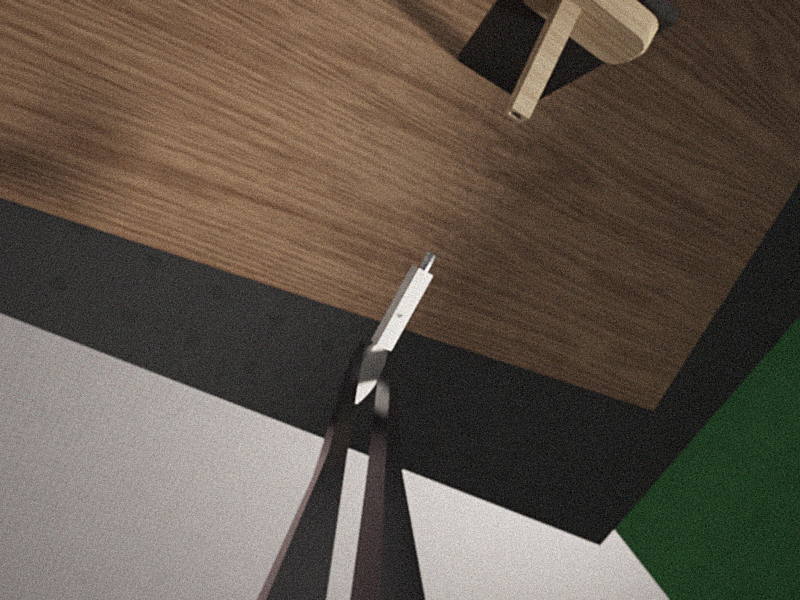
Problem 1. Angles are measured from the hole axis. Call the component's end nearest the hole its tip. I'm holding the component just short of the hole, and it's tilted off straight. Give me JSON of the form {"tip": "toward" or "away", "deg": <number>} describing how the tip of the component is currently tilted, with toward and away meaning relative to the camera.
{"tip": "away", "deg": 5}

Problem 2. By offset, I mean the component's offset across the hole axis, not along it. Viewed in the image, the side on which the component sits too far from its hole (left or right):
Left

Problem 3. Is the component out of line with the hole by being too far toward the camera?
Yes

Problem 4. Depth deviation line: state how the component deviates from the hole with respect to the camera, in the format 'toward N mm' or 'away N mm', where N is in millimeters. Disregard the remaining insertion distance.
toward 3.4 mm

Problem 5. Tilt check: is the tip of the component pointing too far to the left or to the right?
right

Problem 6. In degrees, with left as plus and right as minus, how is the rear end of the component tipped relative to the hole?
+4°

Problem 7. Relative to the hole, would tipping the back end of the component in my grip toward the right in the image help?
Yes
